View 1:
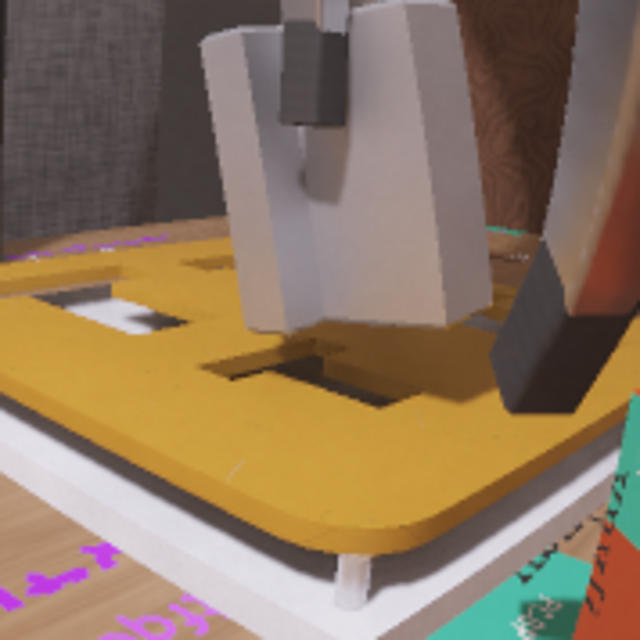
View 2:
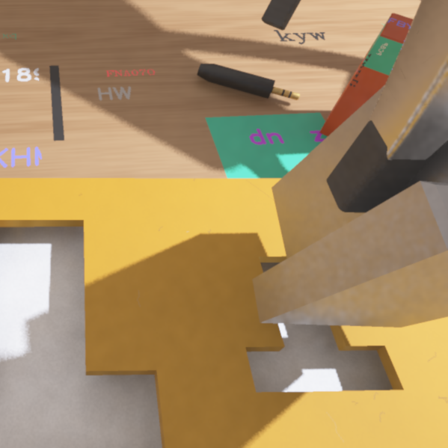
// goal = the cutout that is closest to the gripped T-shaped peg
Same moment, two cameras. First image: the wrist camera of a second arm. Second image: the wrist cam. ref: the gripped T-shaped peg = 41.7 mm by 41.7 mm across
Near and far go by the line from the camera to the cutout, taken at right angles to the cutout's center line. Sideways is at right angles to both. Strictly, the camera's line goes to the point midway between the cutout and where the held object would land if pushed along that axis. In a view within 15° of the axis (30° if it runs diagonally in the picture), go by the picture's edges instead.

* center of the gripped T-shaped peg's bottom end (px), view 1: [385, 314]
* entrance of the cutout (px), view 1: [328, 373]
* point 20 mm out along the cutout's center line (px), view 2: [336, 289]

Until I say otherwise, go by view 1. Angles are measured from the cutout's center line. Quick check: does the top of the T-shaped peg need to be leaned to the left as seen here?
No.
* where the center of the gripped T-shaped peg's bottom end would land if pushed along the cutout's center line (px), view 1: [378, 388]

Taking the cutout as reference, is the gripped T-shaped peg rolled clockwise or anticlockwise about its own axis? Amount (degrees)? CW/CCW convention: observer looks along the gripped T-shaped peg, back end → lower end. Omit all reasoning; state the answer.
clockwise, 1°
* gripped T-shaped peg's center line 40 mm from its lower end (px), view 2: [417, 194]
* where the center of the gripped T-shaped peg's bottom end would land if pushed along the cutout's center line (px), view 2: [290, 277]
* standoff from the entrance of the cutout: 16.2 mm

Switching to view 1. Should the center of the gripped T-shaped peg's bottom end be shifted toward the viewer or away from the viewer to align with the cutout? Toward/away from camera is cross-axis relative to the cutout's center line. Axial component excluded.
away
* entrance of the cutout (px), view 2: [305, 317]
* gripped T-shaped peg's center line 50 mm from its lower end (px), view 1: [353, 72]
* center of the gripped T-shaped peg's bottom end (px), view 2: [311, 253]

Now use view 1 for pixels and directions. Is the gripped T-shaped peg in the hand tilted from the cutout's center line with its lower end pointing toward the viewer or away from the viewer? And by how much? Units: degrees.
toward, 1°

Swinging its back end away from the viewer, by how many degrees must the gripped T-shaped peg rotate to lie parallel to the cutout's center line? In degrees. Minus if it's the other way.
-1
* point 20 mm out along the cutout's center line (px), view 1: [335, 285]

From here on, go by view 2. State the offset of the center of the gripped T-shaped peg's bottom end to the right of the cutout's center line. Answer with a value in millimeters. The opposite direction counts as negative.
-10.9

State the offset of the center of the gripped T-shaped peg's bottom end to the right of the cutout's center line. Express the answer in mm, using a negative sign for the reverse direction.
-10.9
